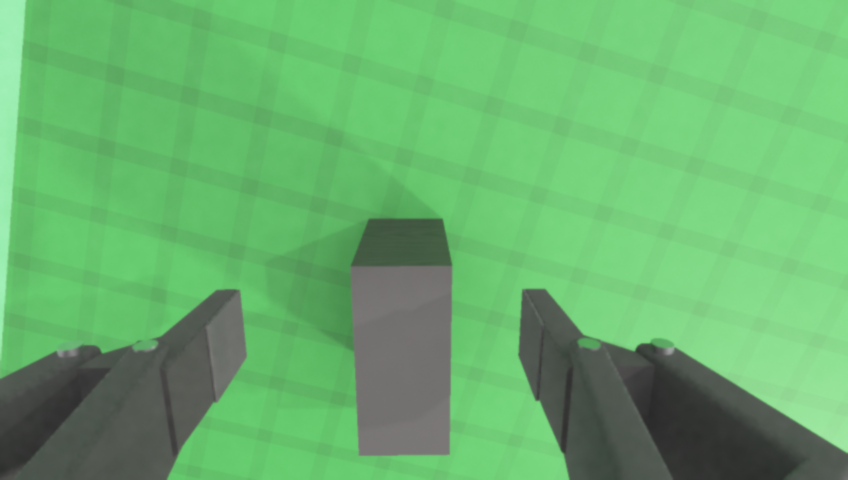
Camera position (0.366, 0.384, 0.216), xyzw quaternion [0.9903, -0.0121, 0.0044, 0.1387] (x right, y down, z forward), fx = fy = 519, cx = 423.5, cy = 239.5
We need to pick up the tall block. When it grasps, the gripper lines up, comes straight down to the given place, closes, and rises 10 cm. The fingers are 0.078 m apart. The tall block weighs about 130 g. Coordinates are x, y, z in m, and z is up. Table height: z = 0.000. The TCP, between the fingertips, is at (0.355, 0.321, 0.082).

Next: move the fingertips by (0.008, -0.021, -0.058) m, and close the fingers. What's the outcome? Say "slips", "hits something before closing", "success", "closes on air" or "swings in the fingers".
success
